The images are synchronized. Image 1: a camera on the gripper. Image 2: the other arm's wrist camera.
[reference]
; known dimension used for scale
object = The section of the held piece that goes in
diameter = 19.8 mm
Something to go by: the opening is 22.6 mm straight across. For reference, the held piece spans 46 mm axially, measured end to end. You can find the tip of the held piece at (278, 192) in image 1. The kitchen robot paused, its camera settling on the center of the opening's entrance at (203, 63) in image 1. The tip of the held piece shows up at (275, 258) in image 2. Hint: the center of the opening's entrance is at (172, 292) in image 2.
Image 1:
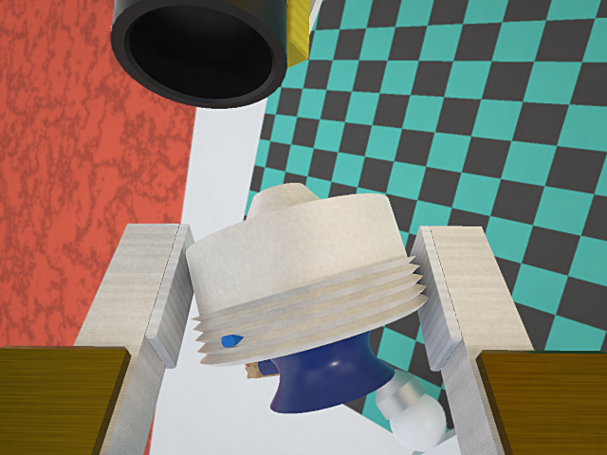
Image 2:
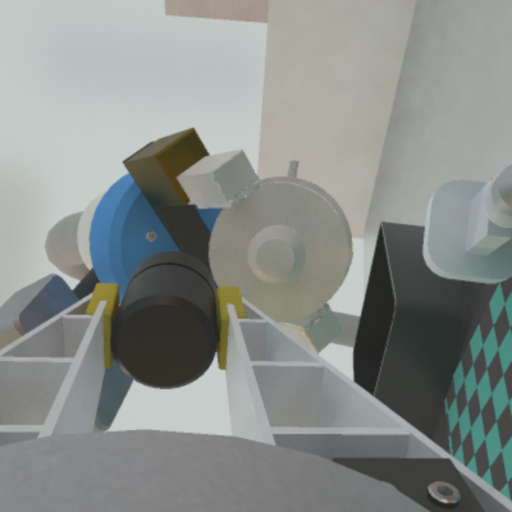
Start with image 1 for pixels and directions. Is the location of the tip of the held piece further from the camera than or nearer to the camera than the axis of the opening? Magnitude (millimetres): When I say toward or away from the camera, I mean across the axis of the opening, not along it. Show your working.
Image 1: tip at (278, 192), opening at (203, 63)
Image 2: tip at (275, 258), opening at (172, 292)
Let g be the gap along the axis, d the offset away from image 1's camera, and s the offset to the right in image 1
s ≈ 15.0 mm
In image 1 it looks 26.0 mm out along the axis: 0.81 g + 0.59 d - 0.08 s = 26.0
In image 2 it looks 31.1 mm across the axis (right is positive): 0.64 d + 0.76 s = 31.1
Solving: g = 11.2 mm, d = 30.8 mm
Answer: 30.8 mm further

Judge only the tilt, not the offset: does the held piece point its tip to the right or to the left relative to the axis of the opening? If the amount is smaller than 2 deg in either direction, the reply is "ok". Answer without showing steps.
left

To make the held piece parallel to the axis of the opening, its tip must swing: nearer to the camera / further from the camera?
further

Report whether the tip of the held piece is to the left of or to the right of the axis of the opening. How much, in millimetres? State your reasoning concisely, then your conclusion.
Tip at (278, 192), opening at (203, 63)
Gap along the axis ≈ 11.6 mm
Pushed straight in, it lands at (278, 148)
Its miss has a component of 73.4 px to the right
Scale that way ≈ 4.89 px/mm
Offset = 73.4 / 4.89 = 15.0 mm
Answer: 15.0 mm right

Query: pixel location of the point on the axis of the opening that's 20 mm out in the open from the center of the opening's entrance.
(197, 177)

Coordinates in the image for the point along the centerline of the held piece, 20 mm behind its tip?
(300, 273)

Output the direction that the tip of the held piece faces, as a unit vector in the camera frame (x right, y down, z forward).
[-0.27, -0.95, 0.16]

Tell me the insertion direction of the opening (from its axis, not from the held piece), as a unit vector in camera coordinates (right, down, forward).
[-0.02, -0.97, 0.24]

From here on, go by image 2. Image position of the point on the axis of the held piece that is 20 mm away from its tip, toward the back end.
(279, 250)

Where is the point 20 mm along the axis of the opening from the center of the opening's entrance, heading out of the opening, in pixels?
(176, 270)

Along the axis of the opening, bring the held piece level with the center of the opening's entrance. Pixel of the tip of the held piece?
(278, 270)
